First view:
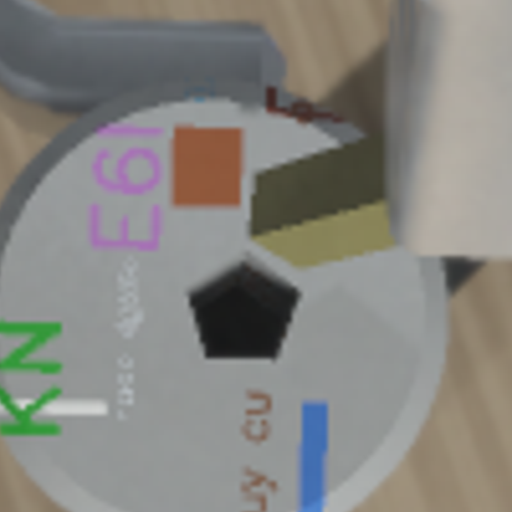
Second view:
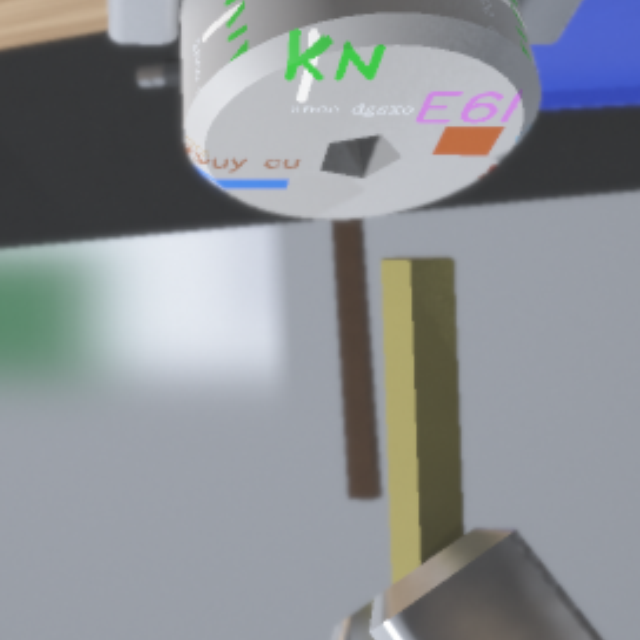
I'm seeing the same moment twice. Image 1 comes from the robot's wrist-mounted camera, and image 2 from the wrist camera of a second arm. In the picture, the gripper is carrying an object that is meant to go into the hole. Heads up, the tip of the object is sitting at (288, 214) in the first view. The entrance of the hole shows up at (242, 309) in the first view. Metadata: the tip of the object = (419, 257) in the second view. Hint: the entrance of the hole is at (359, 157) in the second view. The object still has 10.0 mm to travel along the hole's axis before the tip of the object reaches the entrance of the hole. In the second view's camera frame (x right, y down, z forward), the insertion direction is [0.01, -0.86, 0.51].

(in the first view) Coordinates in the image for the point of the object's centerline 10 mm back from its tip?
(374, 190)
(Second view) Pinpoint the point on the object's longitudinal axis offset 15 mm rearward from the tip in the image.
(425, 411)
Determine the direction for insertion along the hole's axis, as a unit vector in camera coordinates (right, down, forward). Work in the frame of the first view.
[0.02, -0.02, 1.00]
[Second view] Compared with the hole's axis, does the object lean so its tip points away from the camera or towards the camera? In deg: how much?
28° towards
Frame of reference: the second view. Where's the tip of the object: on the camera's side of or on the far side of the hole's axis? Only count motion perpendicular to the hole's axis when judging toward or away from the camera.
far side
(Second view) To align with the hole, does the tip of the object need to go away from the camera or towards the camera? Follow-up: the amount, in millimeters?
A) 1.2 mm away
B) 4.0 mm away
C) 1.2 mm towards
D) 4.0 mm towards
D
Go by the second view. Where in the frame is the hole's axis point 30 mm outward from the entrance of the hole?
(401, 453)
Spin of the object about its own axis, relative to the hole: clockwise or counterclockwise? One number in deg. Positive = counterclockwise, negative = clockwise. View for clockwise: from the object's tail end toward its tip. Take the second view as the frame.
-23
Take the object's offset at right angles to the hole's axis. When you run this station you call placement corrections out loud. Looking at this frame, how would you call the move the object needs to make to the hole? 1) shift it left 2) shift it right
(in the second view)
1
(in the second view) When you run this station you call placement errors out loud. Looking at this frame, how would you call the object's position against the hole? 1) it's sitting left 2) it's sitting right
2
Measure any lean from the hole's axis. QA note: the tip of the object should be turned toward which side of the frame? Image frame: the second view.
Left
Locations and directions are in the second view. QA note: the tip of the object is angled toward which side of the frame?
Right
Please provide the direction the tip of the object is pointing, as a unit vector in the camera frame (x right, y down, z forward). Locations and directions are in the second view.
[-0.03, -1.00, 0.03]
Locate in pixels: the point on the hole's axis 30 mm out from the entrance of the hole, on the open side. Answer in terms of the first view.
(258, 252)
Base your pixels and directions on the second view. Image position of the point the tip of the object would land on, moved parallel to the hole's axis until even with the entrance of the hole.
(405, 170)
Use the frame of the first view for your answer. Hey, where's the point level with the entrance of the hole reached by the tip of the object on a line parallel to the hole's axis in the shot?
(281, 236)
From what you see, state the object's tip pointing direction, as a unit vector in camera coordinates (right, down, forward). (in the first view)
[-0.47, 0.00, 0.89]
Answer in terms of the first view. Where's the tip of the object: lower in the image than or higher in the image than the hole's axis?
higher
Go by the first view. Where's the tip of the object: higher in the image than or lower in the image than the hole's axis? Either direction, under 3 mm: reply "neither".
higher
